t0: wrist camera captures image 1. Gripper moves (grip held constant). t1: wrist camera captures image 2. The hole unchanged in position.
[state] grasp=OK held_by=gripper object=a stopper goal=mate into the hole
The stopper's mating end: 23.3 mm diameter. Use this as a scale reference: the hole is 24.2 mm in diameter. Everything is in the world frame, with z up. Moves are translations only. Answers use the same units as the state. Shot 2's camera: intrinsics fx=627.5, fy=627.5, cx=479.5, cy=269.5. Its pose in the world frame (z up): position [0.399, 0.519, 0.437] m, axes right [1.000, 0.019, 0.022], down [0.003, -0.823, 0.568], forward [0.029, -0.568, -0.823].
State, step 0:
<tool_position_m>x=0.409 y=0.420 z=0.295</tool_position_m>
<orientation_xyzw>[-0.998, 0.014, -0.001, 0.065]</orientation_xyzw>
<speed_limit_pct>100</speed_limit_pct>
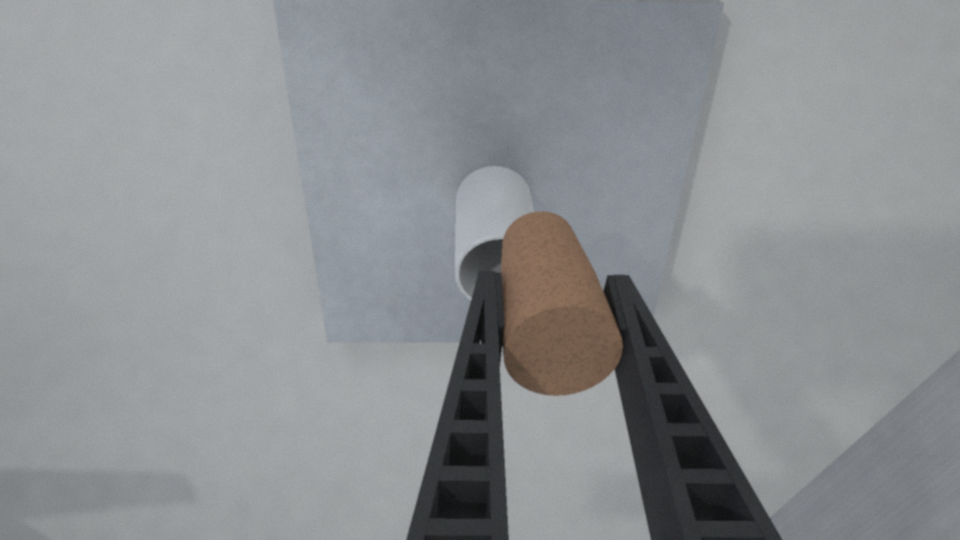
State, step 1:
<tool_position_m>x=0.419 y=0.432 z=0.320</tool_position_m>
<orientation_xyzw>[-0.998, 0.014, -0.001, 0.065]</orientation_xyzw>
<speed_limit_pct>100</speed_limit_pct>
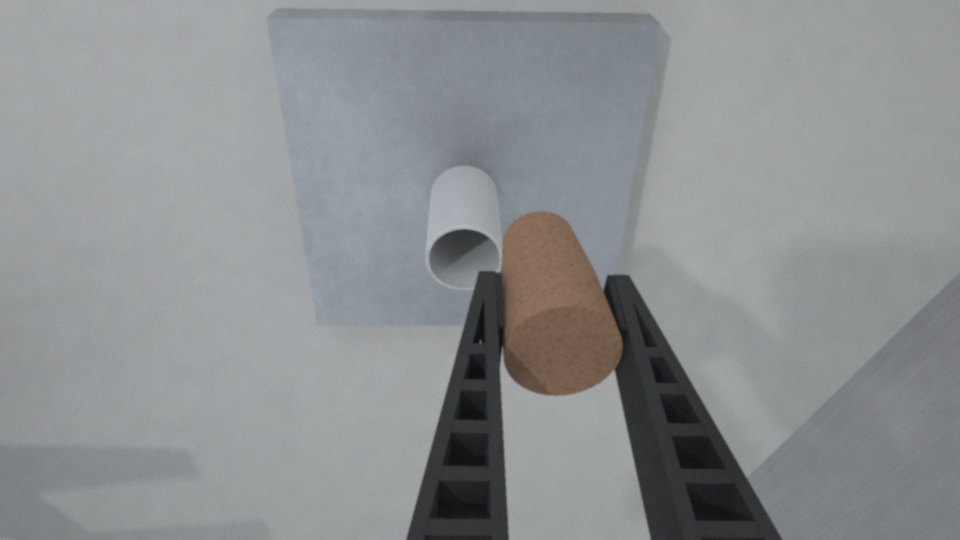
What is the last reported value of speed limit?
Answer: 100%
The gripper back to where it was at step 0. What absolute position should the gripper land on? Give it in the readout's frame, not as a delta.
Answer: x=0.409 y=0.420 z=0.295
